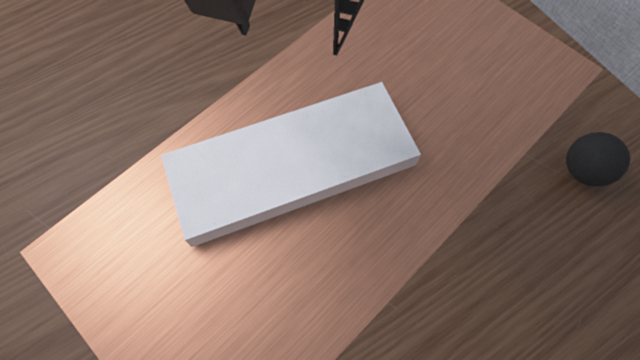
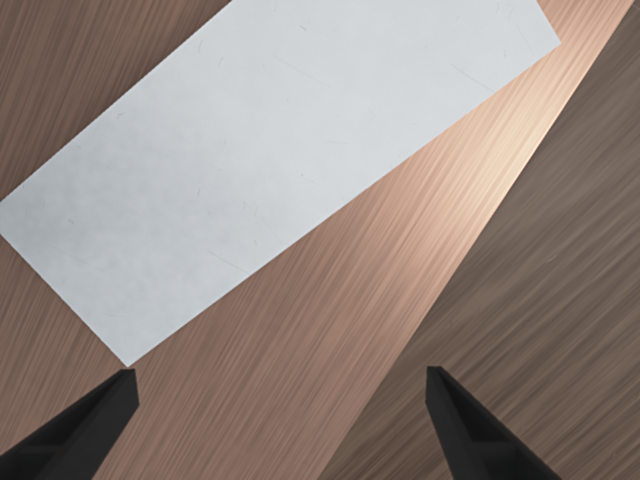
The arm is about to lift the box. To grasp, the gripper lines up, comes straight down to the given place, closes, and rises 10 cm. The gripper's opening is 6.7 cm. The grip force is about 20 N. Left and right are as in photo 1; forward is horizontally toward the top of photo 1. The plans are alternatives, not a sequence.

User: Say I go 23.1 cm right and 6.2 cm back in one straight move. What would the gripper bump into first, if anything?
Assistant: Nothing

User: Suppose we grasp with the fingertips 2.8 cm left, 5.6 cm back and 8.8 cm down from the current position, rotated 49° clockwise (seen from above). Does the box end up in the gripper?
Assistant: No.

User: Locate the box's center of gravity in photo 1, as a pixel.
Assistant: (291, 160)
